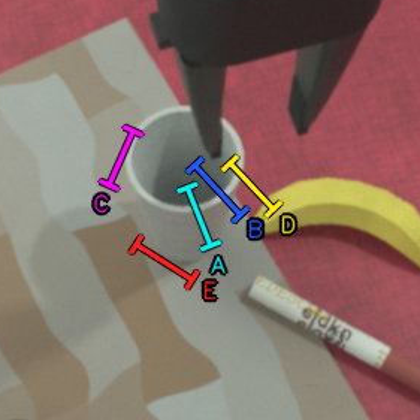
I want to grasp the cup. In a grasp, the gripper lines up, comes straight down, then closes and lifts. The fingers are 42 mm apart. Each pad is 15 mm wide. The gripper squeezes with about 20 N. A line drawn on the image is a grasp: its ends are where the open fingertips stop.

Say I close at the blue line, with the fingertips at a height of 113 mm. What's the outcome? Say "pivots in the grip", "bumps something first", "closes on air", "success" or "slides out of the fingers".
closes on air
